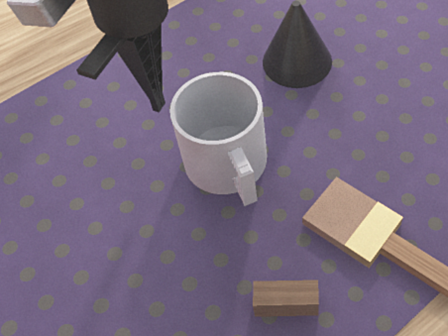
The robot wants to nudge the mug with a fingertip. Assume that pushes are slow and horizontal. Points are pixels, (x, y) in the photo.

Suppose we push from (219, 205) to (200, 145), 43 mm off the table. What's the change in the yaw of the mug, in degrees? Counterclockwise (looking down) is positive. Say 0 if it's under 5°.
-31

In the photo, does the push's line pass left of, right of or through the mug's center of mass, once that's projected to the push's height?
Left of it

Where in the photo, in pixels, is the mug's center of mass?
(224, 142)

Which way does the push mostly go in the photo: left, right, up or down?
up
